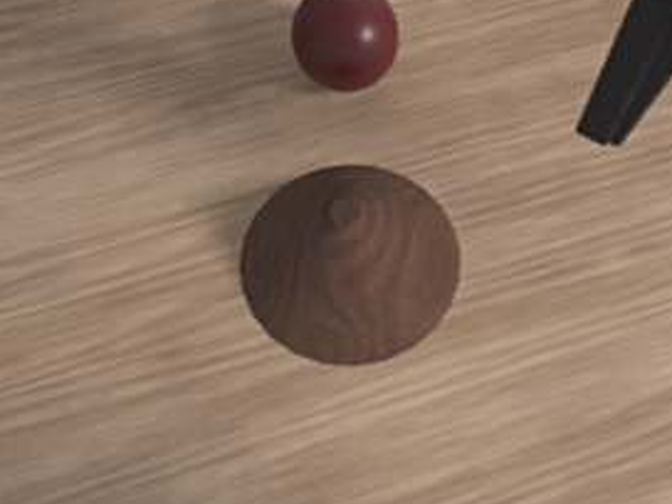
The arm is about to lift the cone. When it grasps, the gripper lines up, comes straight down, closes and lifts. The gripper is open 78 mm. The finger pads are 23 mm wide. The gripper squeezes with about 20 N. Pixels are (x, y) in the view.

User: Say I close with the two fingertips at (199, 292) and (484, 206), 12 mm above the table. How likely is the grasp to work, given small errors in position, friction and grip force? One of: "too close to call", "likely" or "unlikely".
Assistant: unlikely
